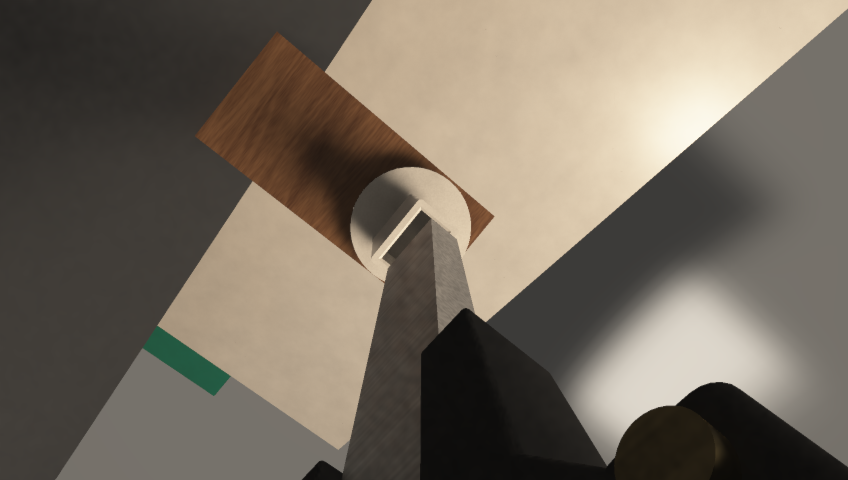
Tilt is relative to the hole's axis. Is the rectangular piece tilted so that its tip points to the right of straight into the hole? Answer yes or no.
yes
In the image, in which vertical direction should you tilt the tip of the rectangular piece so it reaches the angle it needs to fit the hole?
Down
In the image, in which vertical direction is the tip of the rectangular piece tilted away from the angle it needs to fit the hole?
Up
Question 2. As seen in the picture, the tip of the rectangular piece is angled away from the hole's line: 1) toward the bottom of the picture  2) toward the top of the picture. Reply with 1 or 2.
2
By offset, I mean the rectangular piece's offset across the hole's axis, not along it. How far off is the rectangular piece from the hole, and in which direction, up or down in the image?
2.3 mm up
